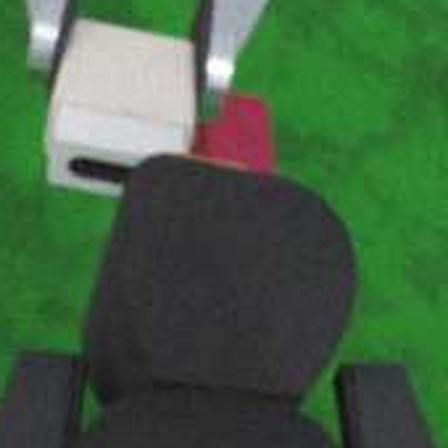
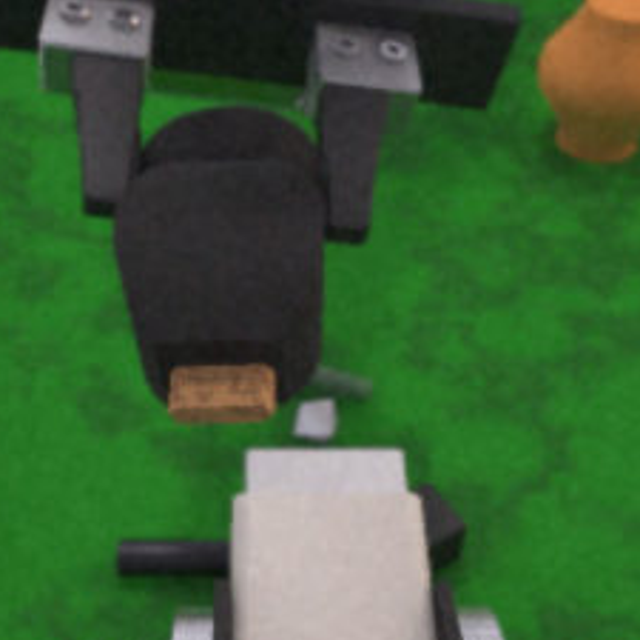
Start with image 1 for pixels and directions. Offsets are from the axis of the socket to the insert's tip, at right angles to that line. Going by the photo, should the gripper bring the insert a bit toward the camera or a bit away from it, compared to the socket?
A bit away from the camera, 5.4 mm.

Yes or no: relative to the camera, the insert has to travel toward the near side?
No

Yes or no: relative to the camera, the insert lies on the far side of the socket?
No

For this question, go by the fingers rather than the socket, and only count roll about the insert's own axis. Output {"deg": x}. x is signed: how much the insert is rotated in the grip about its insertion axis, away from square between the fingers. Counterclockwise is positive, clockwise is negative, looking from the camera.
{"deg": -11}

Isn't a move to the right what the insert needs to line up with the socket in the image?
No

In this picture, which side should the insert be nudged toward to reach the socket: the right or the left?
It should be nudged toward the left.

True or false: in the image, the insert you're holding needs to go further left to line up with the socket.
True
